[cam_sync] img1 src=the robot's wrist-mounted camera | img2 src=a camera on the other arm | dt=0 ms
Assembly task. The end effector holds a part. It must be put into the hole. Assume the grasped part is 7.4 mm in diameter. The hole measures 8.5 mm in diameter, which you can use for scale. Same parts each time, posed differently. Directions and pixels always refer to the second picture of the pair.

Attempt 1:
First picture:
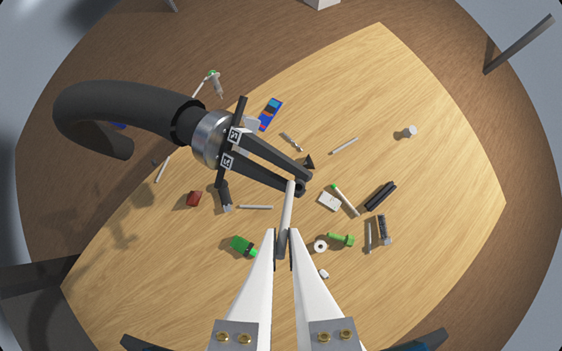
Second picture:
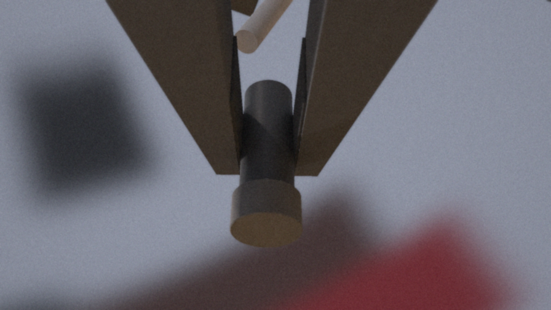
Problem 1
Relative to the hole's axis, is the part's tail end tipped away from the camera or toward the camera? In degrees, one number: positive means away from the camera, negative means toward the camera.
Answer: 9.5
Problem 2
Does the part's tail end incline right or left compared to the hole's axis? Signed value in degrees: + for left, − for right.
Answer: -19.0
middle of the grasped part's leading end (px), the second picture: (245, 41)

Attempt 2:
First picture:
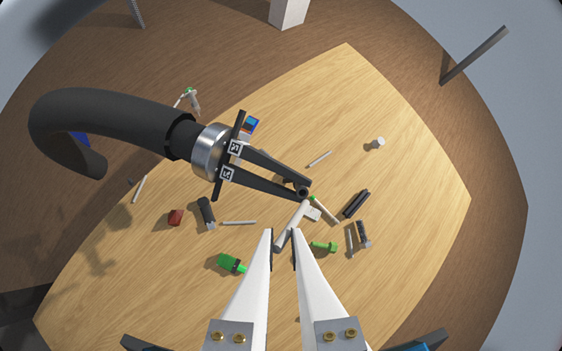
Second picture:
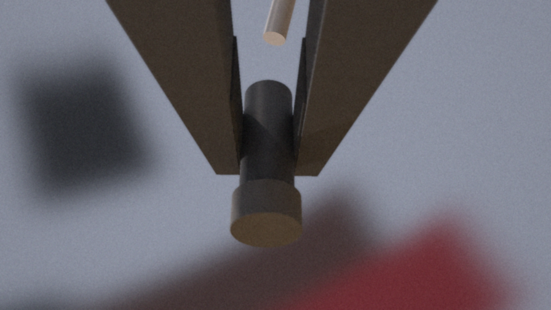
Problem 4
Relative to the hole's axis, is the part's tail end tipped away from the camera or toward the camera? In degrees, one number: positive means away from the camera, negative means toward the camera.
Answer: -18.1
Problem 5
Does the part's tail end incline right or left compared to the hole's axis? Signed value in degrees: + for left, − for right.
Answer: -12.3
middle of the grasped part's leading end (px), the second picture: (274, 38)
